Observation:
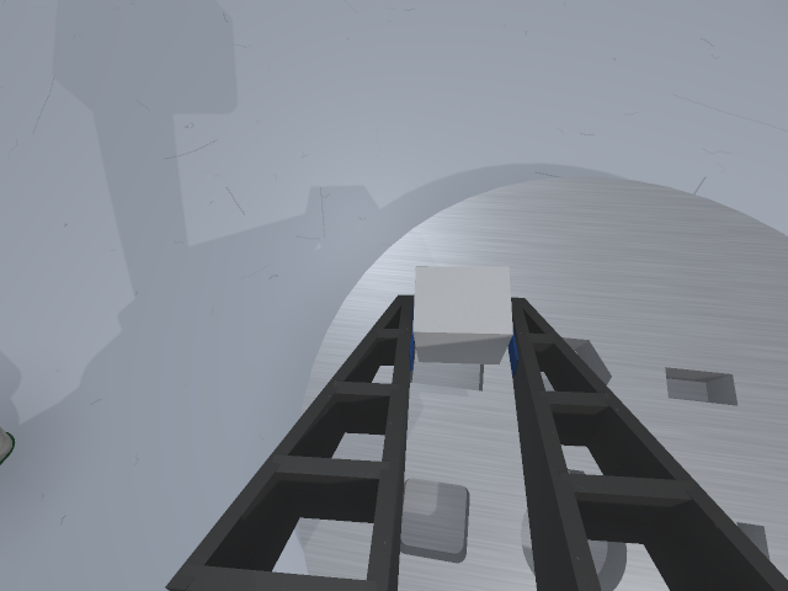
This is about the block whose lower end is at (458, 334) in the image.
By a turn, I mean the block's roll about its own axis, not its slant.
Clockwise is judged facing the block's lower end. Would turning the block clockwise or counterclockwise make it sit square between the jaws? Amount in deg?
clockwise, 0.1°
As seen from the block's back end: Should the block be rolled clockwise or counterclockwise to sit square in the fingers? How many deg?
counterclockwise, 0.1°
